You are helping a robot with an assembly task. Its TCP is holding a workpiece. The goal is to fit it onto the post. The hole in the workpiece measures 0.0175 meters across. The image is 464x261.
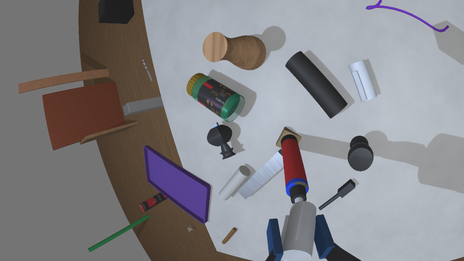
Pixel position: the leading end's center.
[303, 209]
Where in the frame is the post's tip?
[299, 207]
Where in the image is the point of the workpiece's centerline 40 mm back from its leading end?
[296, 253]
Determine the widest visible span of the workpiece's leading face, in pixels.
26 px
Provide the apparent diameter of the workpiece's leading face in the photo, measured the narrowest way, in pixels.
17 px
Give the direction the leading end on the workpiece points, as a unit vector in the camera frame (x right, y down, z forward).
[0.36, -0.44, 0.82]
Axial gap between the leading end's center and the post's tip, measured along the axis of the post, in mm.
12.9 mm
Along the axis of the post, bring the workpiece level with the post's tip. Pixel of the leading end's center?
[301, 198]
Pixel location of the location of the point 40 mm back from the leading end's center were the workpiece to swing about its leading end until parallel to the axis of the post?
[308, 254]
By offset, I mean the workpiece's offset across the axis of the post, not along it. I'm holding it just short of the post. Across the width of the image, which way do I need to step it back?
To the left.
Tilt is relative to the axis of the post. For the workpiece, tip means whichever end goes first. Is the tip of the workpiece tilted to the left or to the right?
The tip is tilted to the right.
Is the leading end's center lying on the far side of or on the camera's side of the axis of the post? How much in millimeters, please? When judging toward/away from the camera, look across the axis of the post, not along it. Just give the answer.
Camera's side, 11.4 mm
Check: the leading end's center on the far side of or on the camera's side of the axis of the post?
Camera's side
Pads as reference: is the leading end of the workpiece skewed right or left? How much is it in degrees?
Right, 19°
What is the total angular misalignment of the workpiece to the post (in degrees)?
12°
